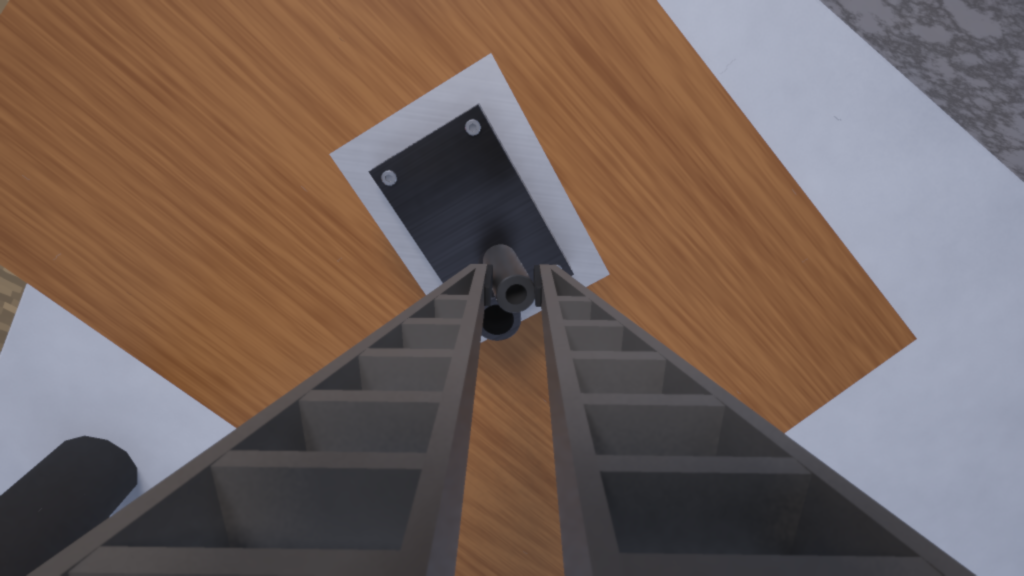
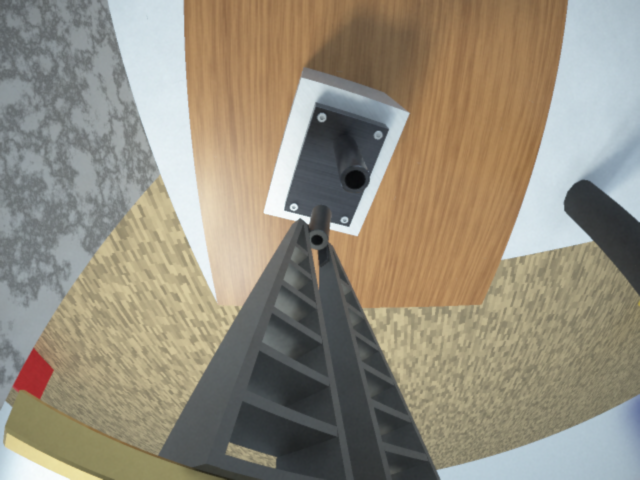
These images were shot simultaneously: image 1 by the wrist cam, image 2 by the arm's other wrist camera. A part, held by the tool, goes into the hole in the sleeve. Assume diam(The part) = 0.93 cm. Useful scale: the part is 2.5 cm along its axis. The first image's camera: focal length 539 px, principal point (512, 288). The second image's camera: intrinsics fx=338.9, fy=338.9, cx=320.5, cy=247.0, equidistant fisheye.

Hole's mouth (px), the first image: (497, 319)
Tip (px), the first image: (500, 261)
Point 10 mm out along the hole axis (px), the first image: (497, 334)
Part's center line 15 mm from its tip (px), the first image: (509, 279)
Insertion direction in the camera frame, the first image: [-0.03, -0.37, 0.93]
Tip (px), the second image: (321, 213)
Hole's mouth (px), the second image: (355, 179)
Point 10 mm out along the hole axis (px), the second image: (357, 189)
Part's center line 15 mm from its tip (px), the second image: (319, 228)
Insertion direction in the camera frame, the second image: [-0.03, -0.58, 0.82]
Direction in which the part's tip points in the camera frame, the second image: [0.07, -0.50, 0.86]
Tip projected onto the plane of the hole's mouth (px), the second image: (320, 205)
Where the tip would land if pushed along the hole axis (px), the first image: (499, 252)
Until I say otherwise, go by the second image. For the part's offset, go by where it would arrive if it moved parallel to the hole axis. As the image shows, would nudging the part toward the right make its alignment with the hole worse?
No
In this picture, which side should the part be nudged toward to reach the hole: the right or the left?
It should be nudged toward the right.
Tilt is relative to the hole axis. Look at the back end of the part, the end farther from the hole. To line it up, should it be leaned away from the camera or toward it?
Away
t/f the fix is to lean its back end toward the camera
false
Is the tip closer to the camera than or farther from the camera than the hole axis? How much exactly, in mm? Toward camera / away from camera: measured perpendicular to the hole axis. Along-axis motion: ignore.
10.6 mm farther
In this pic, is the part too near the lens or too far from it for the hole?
Too far
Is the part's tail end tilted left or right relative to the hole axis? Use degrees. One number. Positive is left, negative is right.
5.1
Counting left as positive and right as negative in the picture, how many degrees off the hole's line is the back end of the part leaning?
5.1°
